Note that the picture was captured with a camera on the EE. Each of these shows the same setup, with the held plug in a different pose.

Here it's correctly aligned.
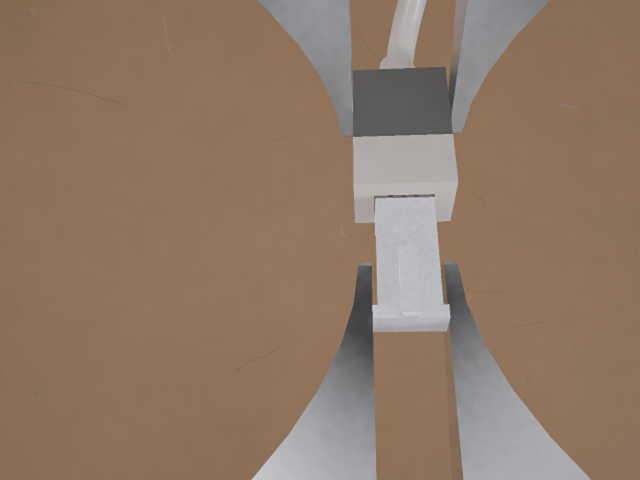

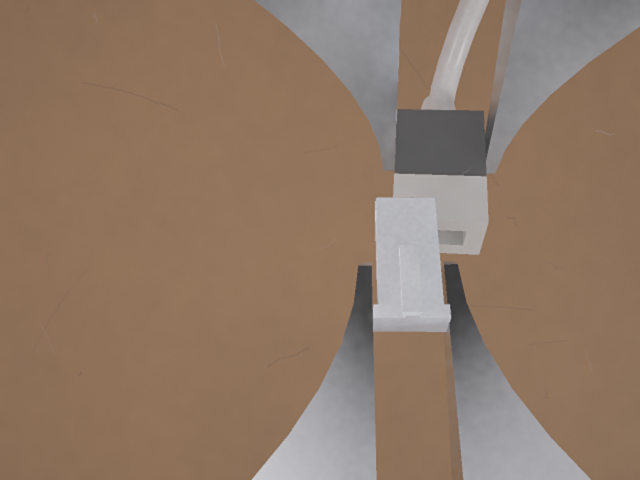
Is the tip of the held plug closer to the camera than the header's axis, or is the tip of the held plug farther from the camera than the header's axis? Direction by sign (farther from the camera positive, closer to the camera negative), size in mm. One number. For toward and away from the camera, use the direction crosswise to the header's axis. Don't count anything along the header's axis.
-11
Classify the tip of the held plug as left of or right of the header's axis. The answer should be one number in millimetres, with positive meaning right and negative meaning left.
-5
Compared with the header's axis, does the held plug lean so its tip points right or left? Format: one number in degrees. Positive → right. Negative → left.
-4

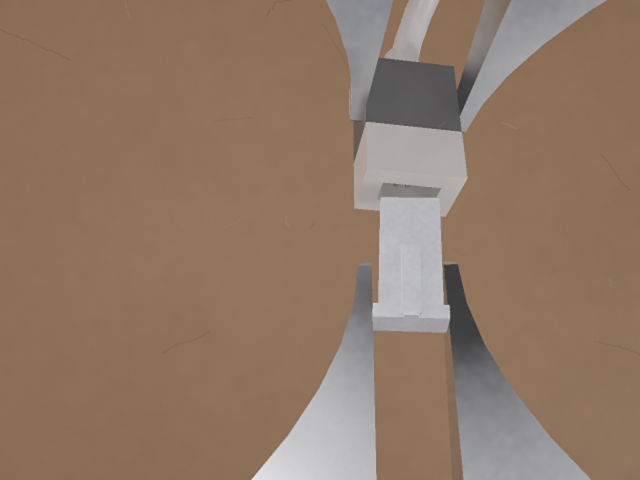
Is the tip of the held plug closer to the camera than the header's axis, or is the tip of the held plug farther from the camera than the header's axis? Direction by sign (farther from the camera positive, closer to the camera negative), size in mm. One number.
0
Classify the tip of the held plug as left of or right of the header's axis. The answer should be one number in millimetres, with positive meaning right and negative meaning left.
0
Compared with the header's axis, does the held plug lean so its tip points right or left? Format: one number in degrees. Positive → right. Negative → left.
2

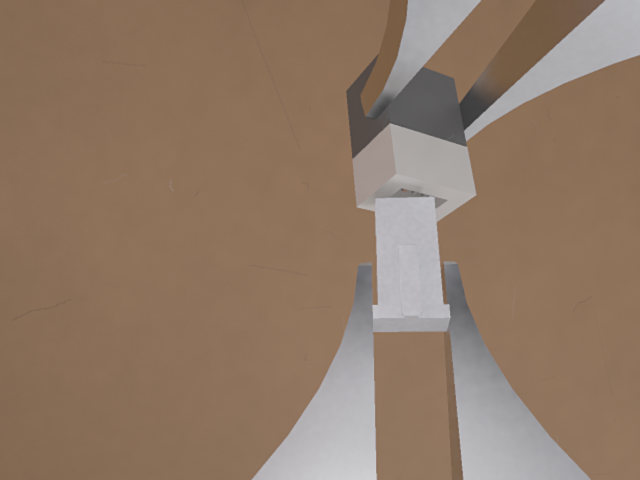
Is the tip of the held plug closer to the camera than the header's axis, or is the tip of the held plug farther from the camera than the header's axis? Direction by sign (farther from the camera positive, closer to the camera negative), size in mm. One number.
-2
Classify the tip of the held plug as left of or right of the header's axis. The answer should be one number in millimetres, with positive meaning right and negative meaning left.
-2
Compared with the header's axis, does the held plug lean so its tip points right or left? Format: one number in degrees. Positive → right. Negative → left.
4

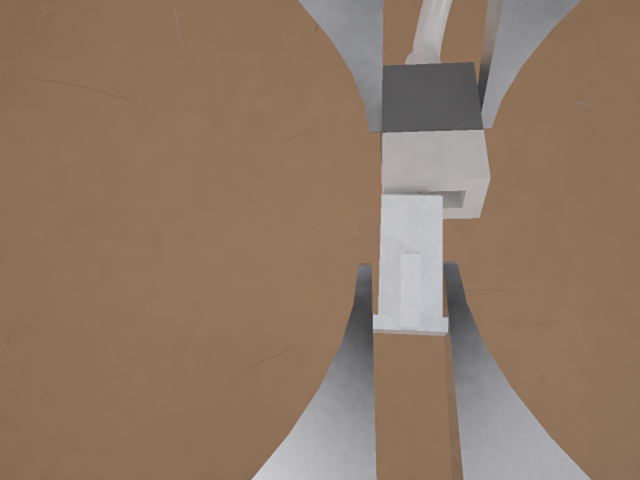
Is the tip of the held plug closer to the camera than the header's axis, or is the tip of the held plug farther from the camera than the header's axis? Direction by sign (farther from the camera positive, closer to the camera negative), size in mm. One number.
-2
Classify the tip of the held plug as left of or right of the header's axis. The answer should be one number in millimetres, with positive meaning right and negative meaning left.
-3
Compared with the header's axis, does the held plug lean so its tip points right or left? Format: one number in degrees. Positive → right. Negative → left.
5

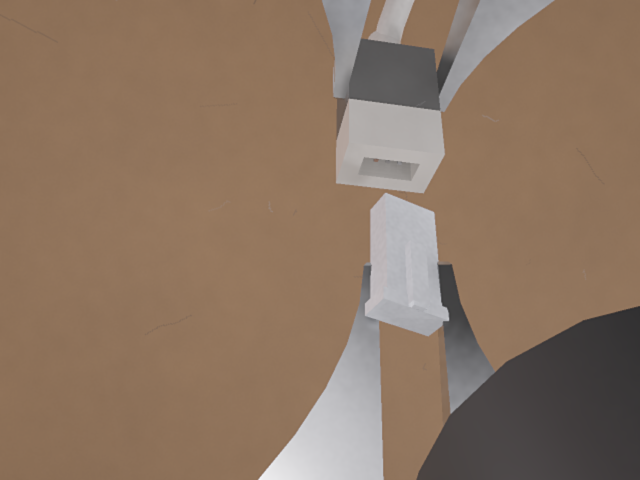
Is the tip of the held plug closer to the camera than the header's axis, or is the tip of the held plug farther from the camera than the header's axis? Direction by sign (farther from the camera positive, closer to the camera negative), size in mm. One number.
1
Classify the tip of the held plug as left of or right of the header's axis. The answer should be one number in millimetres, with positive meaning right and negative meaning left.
2
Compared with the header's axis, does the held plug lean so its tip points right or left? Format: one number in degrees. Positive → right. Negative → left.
1

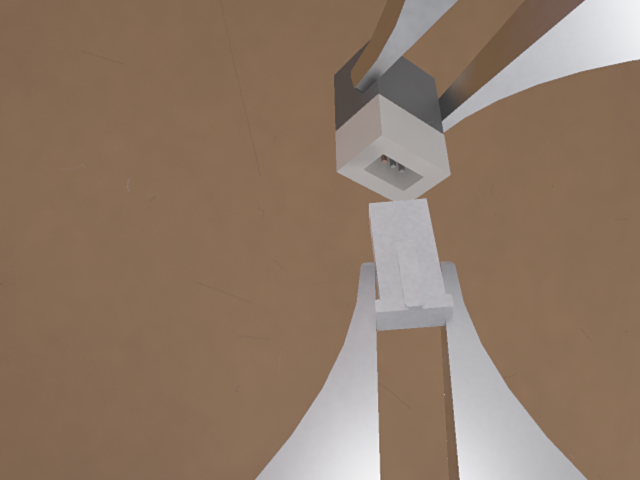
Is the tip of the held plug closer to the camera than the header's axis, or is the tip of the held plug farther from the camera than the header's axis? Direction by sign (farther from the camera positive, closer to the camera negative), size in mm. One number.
0
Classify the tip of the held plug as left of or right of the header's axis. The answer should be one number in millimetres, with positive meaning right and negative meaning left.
0
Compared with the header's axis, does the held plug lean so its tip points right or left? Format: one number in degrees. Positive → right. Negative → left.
-3

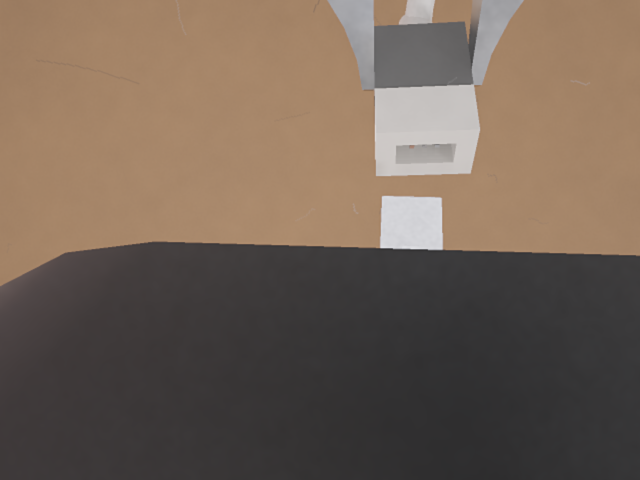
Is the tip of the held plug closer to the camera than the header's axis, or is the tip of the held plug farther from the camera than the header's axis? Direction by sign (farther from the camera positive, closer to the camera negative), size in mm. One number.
2
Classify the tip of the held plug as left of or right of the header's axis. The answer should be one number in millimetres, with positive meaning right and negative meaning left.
-3
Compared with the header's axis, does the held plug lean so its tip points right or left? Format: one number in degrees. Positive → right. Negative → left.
3
